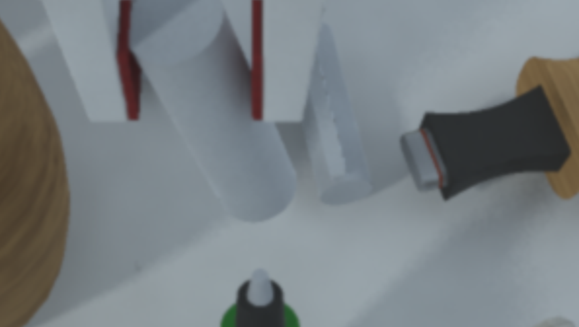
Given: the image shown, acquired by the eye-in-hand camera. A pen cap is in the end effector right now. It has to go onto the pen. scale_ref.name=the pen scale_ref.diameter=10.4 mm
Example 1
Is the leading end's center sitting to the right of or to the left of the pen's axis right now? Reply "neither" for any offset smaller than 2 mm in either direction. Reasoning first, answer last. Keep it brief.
Leading end at (258, 187), pen at (260, 274)
Gap along the axis ≈ 26.7 mm
Pushed straight on, it lands at (258, 285)
Its miss has a component of 2.0 px to the left
Scale that way ≈ 5.2 px/mm
Offset = 2.0 / 5.2 = 0.4 mm
Answer: neither
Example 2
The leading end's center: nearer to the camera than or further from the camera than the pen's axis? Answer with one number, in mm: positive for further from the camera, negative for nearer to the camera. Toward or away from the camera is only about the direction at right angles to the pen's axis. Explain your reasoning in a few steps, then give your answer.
Leading end at (258, 187), pen at (260, 274)
Gap along the axis ≈ 26.7 mm
Pushed straight on, it lands at (258, 285)
Its miss has a component of 11.0 px nearer to the camera
Scale that way ≈ 3.98 px/mm
Offset = 11.0 / 3.98 = 2.8 mm
Answer: -2.8
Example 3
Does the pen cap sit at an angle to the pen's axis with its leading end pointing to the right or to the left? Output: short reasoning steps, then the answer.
Leading end at (258, 187)
30 mm back along its center line: (210, 93)
If it were straight, that would be at (257, 48)
The difference has a component of 46.8 px to the left
At about 6.64 px/mm, that's 46.8 / 6.64 = 7.0 mm
Its back end leans asin(7.0 / 30) = 13° that way, so its leading end points to the right
Answer: right
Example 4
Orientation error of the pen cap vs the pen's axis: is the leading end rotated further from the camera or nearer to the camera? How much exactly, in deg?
16° further
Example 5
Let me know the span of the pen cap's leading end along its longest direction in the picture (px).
80
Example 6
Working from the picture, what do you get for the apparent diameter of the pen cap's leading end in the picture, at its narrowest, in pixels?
68
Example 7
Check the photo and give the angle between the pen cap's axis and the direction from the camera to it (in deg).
31
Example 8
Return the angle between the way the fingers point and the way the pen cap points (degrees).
14
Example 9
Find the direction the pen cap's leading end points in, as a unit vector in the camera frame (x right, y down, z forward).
[0.23, 0.39, 0.89]
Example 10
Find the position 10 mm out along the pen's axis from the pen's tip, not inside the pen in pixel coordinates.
(260, 240)
